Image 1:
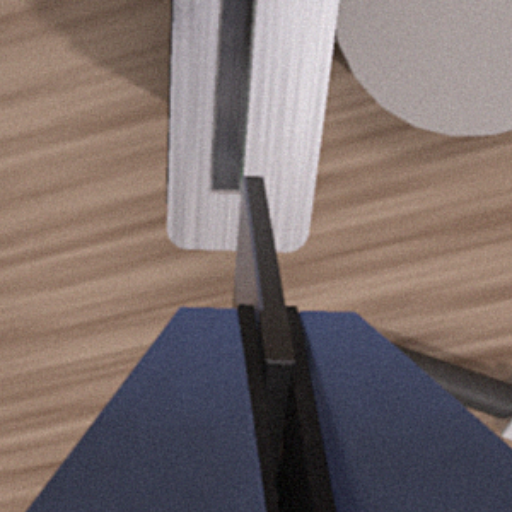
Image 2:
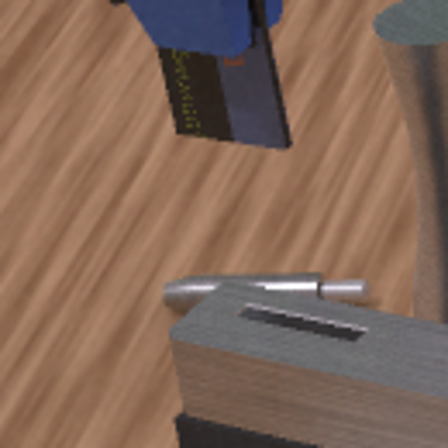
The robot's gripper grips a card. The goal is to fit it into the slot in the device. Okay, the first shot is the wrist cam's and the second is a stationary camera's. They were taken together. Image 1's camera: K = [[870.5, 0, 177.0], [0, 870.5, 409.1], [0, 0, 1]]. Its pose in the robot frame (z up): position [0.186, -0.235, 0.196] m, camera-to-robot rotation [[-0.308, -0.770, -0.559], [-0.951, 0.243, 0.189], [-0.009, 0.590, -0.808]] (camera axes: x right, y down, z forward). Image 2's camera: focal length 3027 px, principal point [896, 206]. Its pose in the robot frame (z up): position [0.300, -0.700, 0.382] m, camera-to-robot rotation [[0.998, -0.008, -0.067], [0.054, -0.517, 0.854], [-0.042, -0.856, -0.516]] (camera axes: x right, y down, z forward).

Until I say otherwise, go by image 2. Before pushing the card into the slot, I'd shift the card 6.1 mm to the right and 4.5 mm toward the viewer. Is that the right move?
Yes. It's already straight, so go ahead.
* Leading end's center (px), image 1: [243, 280]
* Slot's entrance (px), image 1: [231, 102]
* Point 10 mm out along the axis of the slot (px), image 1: [234, 125]
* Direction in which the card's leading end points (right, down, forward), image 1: [0.01, -0.62, 0.78]
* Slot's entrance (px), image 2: [300, 322]
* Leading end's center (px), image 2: [234, 140]
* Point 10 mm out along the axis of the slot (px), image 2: [292, 277]
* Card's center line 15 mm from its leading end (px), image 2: [218, 67]
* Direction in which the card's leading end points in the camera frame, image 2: [0.08, 0.86, 0.50]
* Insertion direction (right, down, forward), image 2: [0.04, 0.86, 0.52]
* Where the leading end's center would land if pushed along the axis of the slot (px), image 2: [265, 315]
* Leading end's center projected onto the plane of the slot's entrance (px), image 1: [229, 155]
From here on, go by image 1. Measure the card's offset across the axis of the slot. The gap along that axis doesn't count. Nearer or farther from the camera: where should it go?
nearer
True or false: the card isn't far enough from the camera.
False
